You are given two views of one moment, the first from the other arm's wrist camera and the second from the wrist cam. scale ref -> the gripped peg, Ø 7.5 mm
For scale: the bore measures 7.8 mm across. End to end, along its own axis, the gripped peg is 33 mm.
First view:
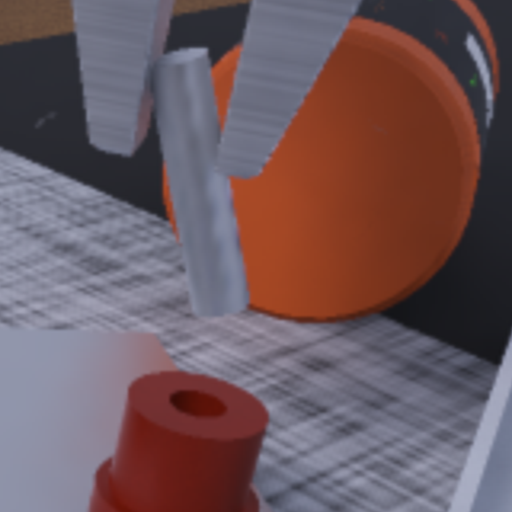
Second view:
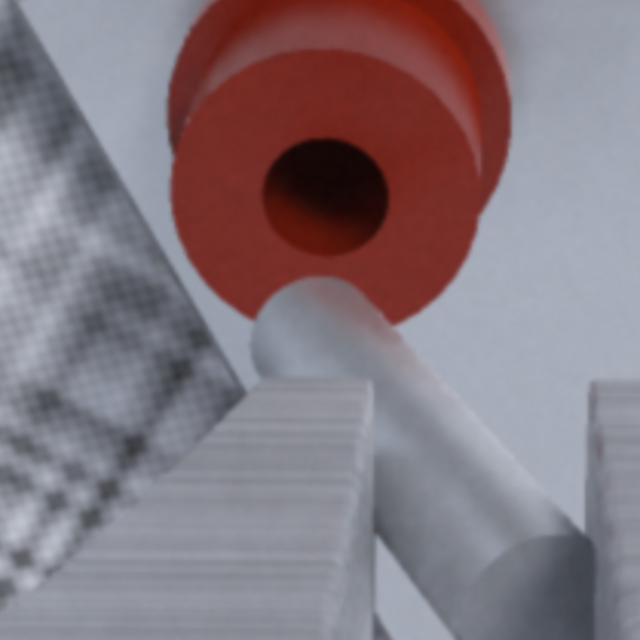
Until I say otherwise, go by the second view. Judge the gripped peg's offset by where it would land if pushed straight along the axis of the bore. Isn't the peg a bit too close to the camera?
No

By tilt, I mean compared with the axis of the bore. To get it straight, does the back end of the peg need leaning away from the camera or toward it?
Away from the camera

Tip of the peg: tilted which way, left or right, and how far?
20.9° to the left

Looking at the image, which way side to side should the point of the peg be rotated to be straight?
Right

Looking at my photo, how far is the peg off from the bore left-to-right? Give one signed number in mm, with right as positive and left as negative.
+0.8 mm
